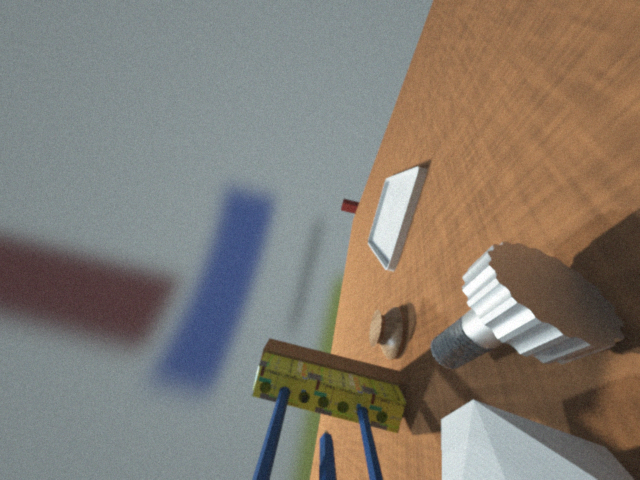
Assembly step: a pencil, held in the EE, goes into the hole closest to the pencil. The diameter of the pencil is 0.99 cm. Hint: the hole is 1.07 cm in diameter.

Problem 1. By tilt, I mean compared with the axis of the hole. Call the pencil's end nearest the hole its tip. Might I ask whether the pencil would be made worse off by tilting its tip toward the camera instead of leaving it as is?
No
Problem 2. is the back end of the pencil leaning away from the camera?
no
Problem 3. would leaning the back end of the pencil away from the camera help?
yes
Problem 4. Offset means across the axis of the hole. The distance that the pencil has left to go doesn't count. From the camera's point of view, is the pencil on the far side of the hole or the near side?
The near side
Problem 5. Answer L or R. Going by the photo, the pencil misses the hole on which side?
R
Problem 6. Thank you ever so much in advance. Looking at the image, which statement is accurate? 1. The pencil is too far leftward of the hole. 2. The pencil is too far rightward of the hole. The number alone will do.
2
